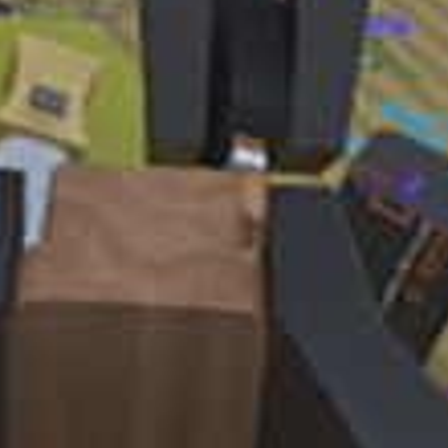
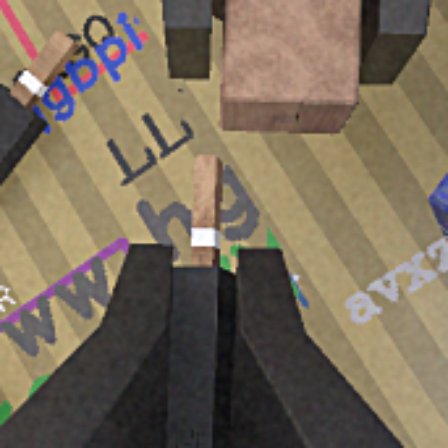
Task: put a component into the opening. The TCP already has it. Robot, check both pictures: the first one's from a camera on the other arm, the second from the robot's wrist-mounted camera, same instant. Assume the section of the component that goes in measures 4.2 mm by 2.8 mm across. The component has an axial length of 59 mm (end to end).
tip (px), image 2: (209, 157)
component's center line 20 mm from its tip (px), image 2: (203, 311)
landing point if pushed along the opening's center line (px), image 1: (247, 262)
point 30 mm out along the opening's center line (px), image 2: (276, 350)
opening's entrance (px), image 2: (284, 118)
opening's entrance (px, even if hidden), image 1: (141, 252)
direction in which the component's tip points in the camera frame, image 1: [-0.04, 0.57, -0.82]
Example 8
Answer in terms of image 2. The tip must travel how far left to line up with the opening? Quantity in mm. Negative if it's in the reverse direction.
-9.6
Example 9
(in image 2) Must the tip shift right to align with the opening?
yes
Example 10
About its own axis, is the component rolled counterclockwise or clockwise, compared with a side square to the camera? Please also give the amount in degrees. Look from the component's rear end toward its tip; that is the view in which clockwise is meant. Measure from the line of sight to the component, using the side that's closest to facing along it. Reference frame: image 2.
Hard to tell from this view: probably between 5.0° clockwise and 33.0° counterclockwise. I'd look again from closer, or from another side.
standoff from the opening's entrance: 5.3 mm
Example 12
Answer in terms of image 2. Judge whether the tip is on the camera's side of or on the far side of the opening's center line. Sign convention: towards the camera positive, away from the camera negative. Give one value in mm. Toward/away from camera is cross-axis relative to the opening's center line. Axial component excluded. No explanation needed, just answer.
-0.1
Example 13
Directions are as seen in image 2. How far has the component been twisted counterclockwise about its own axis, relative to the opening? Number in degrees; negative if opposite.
+13.2
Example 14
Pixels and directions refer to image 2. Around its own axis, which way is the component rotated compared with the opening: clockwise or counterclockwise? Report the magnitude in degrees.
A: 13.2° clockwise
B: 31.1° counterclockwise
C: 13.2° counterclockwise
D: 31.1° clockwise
C
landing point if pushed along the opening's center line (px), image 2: (210, 117)
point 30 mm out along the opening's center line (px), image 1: (150, 100)
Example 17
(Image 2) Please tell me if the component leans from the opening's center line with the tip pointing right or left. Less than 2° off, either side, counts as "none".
none
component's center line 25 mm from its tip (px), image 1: (241, 108)
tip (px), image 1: (246, 232)
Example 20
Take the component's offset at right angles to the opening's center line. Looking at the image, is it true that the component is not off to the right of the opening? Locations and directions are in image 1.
No
